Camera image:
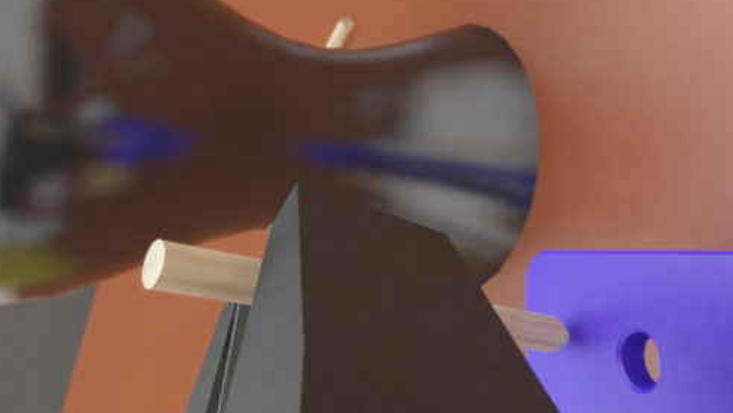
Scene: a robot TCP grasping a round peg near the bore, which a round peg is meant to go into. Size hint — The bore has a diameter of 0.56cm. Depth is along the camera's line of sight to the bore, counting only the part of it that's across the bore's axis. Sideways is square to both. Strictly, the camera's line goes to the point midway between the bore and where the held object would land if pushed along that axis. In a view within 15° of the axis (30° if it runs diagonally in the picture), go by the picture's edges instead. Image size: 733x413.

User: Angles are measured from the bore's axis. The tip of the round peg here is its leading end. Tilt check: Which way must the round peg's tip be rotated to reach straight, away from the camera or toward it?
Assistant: The tip must be rotated 7.9° toward the camera.

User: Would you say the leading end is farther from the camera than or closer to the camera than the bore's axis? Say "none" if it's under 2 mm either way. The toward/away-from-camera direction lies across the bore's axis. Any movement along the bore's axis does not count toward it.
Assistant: Farther

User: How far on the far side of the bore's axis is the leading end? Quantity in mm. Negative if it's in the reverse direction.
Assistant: +11

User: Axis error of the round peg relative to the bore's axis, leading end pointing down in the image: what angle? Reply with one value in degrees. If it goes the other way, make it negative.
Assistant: +6.1

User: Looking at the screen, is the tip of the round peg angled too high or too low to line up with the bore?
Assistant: Too low

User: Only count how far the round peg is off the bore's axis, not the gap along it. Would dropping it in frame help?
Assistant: Yes

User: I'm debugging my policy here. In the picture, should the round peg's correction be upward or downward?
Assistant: Downward

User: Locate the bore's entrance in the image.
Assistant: (637, 360)

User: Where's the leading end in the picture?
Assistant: (564, 336)

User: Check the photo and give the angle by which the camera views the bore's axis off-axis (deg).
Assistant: 43.8°

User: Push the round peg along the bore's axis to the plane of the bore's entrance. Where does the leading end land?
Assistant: (566, 336)

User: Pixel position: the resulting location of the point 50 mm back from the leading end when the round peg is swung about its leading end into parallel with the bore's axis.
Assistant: (149, 336)
